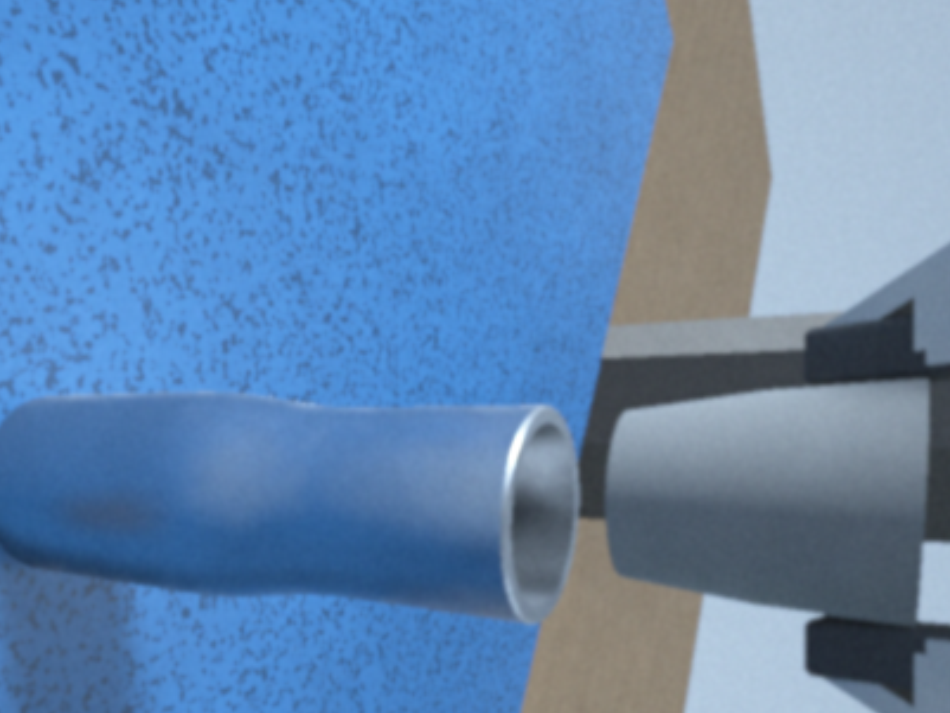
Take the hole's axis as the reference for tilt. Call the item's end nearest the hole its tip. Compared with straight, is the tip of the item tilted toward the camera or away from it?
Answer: The tip is tilted 2° toward the camera.
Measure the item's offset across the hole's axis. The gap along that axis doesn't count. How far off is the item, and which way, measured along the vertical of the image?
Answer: 3.5 mm toward the top
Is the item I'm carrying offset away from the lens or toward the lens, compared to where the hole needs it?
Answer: It's offset toward the lens.
